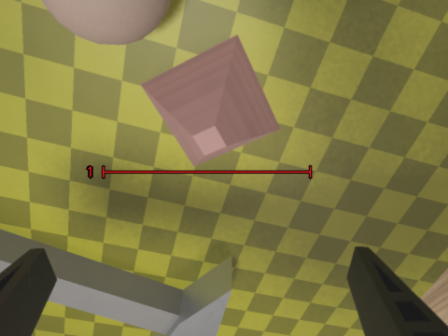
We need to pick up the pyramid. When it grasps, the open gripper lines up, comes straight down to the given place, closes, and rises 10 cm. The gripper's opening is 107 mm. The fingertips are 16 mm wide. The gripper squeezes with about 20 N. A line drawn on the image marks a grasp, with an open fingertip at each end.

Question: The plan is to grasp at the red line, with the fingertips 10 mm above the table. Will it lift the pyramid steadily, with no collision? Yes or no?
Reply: No
